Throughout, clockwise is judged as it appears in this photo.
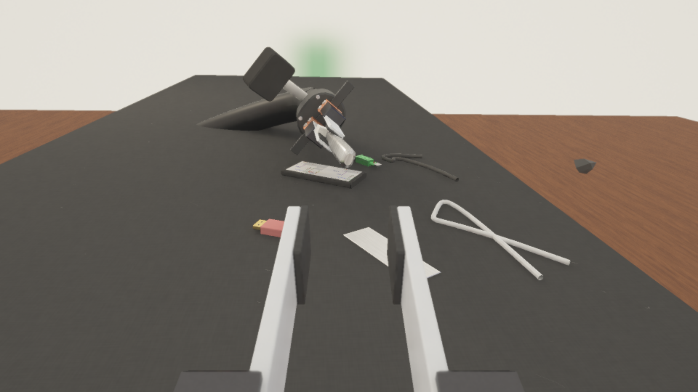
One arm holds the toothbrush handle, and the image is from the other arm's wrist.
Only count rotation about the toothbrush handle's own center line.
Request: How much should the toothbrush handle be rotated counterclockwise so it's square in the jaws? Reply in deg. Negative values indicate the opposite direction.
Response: -18
